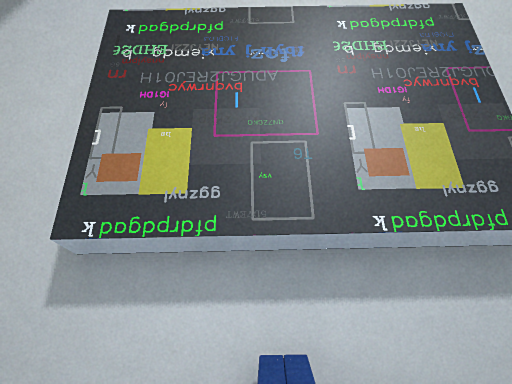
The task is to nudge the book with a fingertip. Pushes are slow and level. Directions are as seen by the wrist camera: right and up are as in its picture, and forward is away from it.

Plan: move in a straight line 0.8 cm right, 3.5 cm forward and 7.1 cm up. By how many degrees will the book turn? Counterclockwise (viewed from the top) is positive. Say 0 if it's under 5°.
0

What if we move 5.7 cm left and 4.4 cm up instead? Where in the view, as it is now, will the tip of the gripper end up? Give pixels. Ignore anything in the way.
(141, 256)
